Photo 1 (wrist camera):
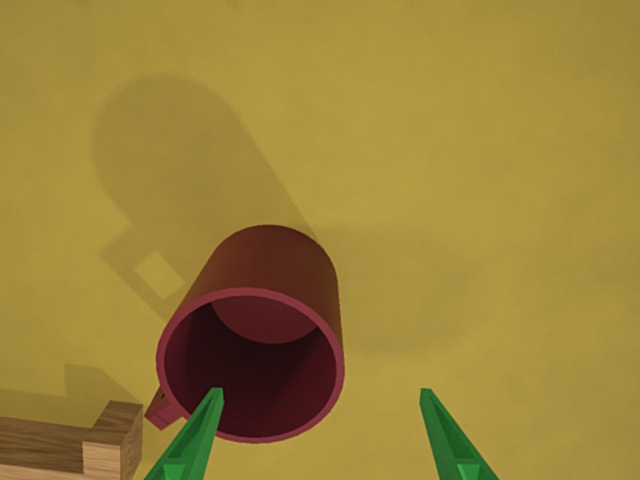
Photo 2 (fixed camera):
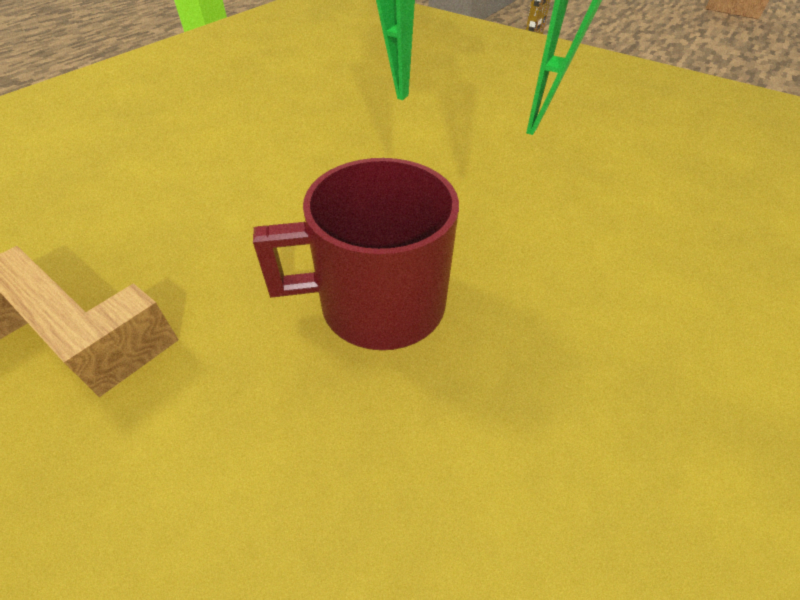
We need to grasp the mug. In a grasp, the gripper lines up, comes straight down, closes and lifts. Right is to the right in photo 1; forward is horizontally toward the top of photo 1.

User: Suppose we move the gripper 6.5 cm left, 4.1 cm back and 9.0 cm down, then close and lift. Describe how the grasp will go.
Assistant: It's held firmly, and lifts cleanly.

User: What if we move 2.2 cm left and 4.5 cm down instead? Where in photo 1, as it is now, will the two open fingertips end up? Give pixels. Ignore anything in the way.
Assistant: [192, 317] and [339, 317]

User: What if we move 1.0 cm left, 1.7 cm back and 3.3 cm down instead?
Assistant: [219, 371] and [371, 371]
